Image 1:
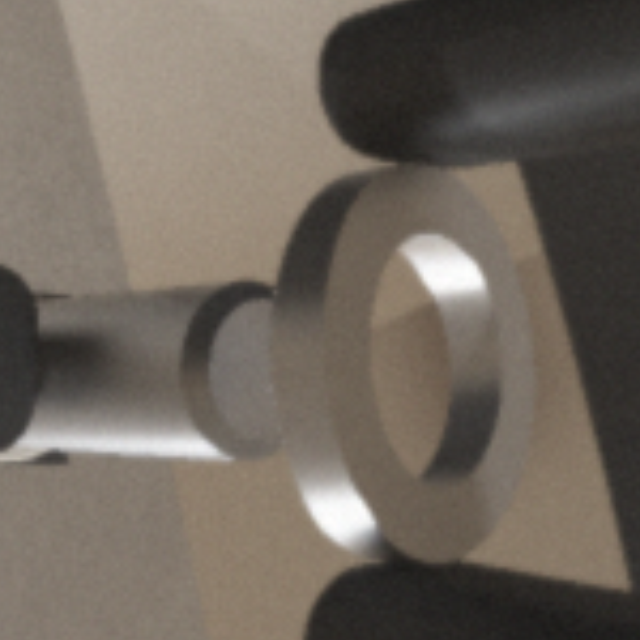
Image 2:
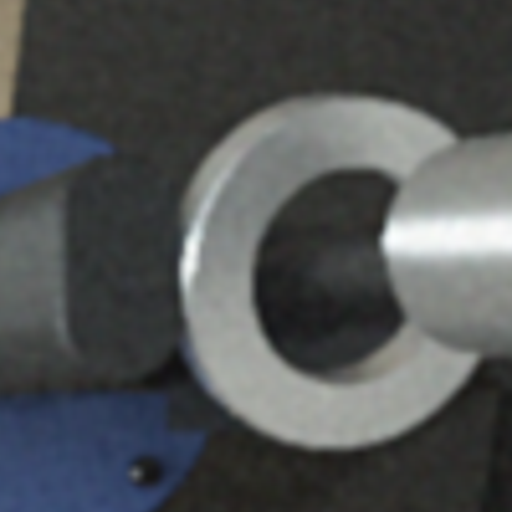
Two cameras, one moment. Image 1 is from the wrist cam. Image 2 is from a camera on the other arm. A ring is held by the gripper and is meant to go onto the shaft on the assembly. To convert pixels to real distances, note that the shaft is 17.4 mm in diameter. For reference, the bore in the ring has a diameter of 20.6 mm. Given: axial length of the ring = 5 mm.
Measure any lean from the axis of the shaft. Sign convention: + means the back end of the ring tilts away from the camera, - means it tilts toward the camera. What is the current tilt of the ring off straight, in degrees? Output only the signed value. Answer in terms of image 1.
+10.7
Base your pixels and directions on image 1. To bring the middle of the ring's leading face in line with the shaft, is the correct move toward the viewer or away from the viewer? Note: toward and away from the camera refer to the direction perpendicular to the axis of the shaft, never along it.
away
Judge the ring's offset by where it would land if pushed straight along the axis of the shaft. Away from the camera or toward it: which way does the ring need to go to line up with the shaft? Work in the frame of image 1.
away
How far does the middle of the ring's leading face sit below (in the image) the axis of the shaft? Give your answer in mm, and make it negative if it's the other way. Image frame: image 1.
0
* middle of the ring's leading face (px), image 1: (387, 365)
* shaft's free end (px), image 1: (264, 370)
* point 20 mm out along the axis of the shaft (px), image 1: (414, 366)
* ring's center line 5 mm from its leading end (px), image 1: (436, 360)
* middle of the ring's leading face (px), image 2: (353, 277)
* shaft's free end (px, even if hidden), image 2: (465, 247)
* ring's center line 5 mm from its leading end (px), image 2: (331, 267)
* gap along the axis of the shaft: 19 mm
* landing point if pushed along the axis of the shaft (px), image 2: (465, 276)
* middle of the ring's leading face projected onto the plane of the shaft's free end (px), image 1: (245, 368)
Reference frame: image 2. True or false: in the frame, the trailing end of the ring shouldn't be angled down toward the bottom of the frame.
False
